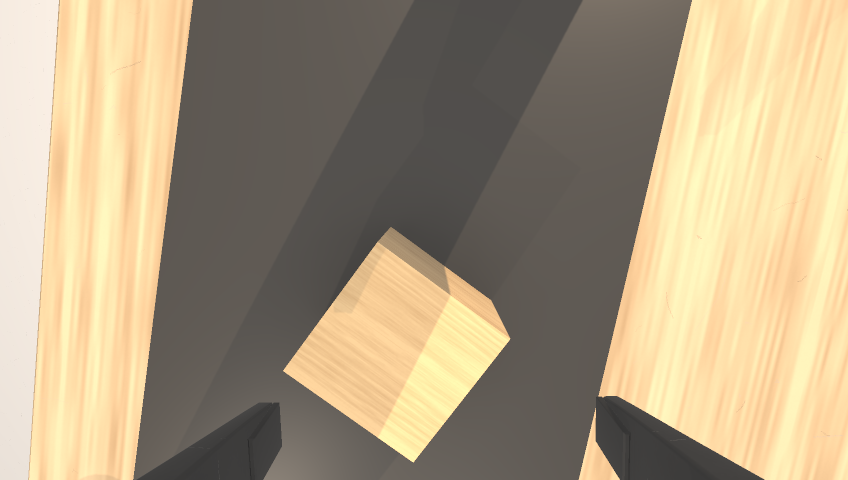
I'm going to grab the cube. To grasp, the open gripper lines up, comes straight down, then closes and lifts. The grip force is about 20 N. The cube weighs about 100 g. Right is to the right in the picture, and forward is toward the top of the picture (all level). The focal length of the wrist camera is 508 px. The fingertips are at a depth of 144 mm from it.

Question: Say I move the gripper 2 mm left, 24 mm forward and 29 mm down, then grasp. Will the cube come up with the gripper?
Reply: No

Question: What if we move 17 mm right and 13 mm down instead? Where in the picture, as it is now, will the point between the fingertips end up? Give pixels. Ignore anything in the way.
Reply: [491, 401]

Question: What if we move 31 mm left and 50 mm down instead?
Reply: [355, 359]

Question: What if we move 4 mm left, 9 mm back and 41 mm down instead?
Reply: [426, 390]
